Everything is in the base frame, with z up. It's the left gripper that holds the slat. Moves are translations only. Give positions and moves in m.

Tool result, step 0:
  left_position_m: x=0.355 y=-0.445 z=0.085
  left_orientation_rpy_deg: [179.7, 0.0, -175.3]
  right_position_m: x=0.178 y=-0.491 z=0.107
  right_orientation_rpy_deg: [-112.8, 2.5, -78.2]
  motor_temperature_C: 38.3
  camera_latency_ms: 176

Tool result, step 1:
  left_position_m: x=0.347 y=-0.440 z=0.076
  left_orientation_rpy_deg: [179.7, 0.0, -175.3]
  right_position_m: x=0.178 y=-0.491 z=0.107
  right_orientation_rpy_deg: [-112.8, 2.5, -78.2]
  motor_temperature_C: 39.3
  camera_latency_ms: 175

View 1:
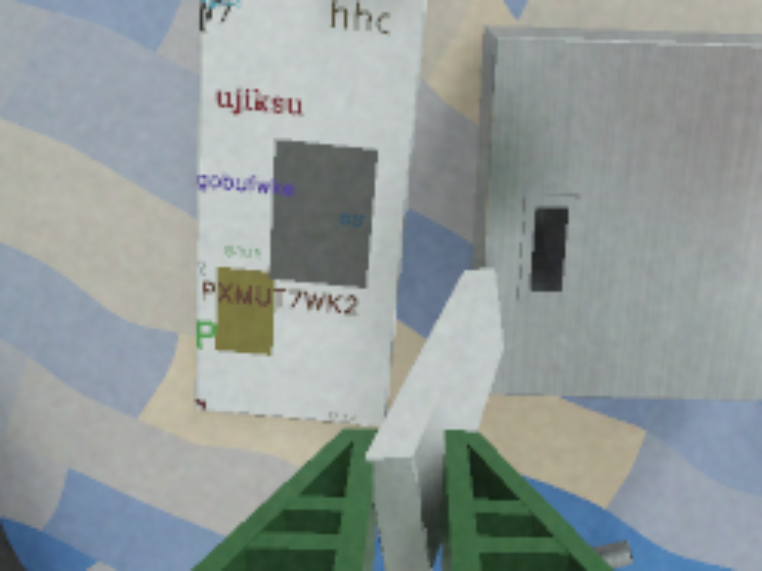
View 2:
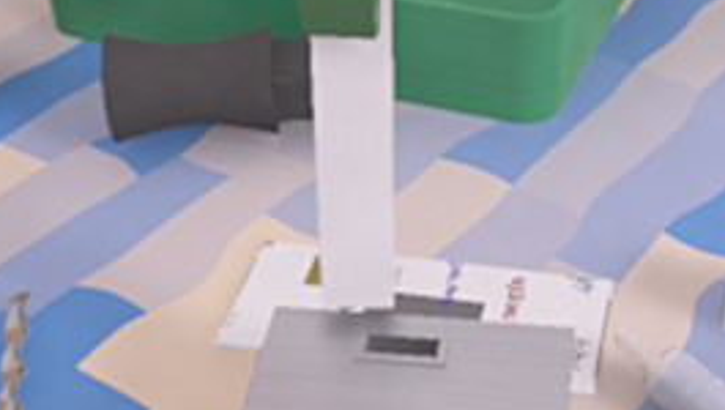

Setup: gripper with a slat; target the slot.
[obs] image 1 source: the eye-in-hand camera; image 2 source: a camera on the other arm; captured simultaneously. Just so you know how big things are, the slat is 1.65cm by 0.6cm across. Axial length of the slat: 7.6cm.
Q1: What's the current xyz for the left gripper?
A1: x=0.347 y=-0.440 z=0.076
